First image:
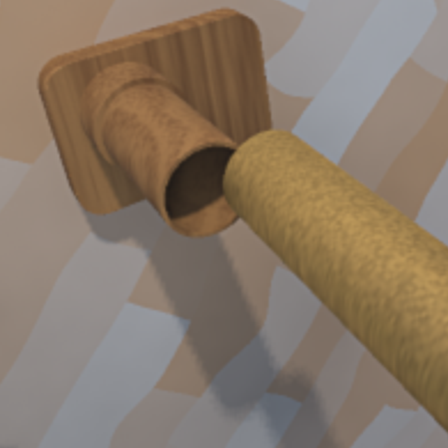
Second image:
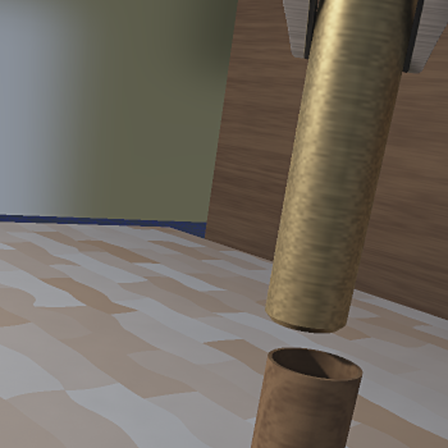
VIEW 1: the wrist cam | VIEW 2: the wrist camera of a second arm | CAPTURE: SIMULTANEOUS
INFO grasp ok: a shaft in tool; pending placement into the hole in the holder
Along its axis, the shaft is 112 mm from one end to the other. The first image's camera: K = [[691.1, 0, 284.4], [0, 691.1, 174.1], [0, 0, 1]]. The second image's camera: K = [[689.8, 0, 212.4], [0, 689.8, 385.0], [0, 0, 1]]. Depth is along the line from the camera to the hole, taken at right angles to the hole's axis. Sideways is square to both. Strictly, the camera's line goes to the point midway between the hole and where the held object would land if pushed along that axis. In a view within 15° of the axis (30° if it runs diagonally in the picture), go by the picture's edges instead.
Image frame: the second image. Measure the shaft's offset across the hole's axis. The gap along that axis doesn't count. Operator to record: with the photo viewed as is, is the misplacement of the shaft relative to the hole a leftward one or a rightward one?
Leftward

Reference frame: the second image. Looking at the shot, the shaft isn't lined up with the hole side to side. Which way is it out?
Left

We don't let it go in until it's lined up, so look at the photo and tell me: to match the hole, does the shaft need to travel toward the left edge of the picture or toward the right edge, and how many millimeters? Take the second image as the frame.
Toward the right edge, 6 mm

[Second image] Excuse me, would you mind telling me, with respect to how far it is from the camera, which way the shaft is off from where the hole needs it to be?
Too far from the camera
